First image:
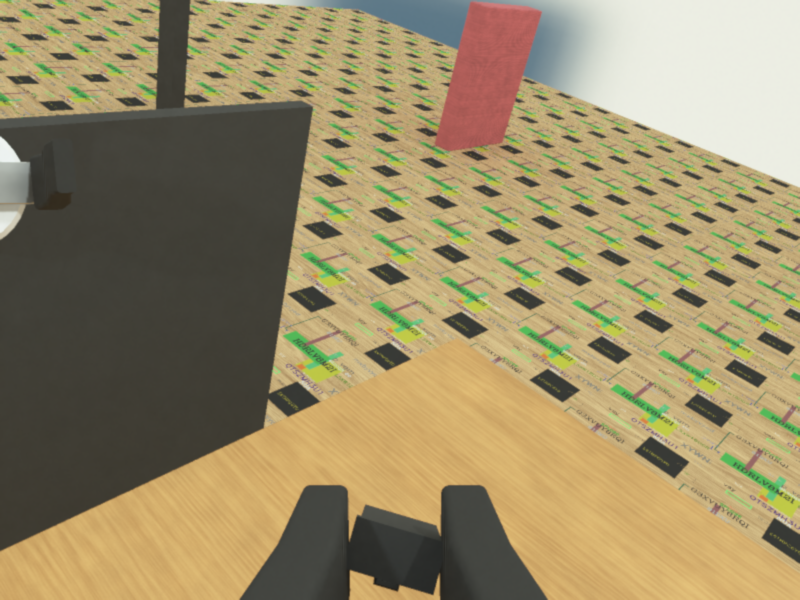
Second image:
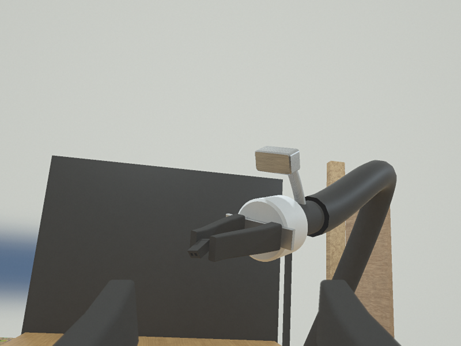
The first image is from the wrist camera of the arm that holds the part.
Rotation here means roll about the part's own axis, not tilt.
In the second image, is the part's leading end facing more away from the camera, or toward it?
Toward
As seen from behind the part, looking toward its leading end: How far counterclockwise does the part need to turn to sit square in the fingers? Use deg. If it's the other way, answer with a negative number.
16
